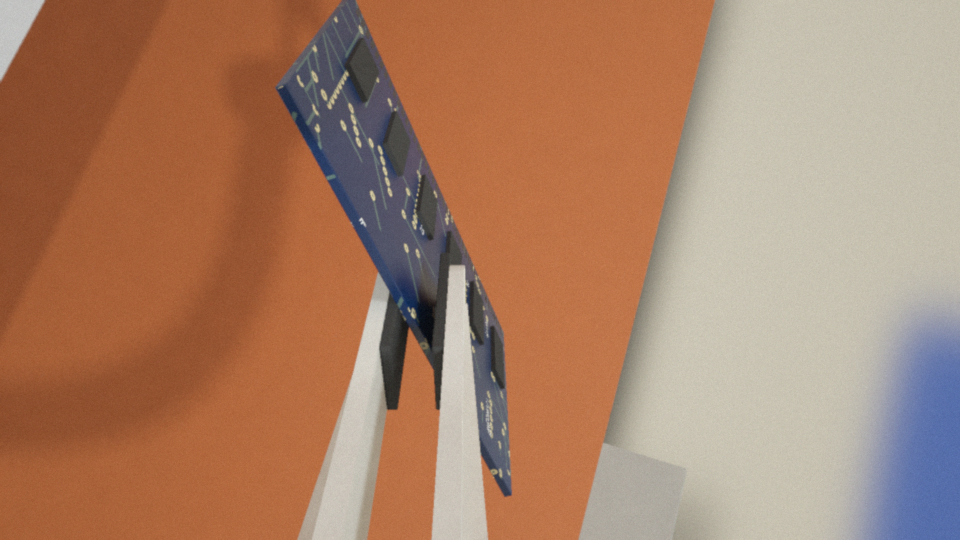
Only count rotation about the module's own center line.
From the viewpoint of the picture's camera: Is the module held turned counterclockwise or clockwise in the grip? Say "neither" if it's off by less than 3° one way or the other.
Counterclockwise
